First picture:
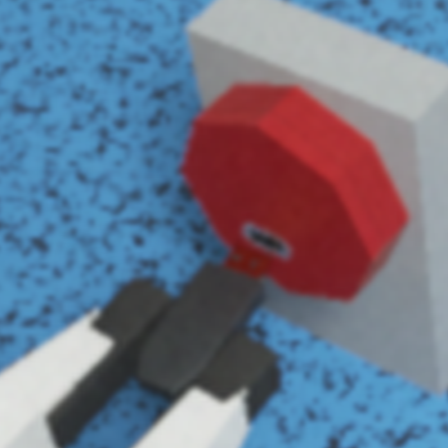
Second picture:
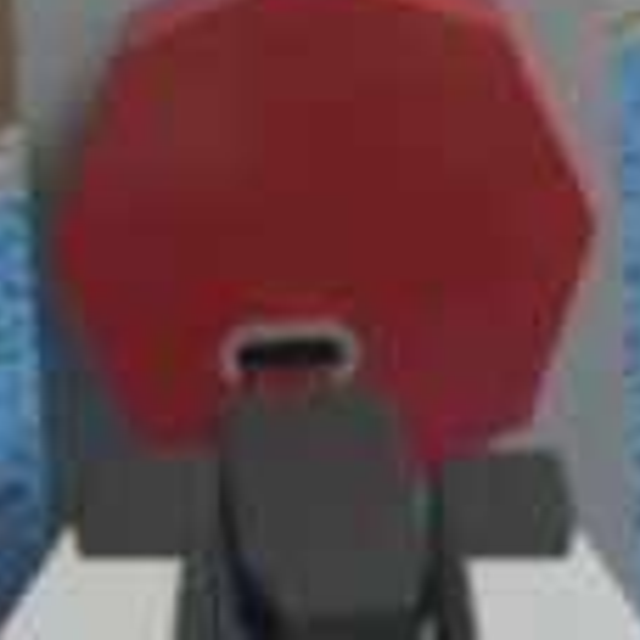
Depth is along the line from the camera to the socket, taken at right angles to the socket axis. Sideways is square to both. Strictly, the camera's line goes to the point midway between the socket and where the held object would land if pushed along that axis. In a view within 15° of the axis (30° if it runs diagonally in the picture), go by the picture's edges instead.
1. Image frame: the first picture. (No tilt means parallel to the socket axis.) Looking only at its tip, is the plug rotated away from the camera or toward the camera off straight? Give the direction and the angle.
Away from the camera, 4°
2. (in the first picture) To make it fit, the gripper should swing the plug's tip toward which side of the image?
Right
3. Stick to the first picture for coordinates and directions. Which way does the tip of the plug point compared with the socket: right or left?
Left
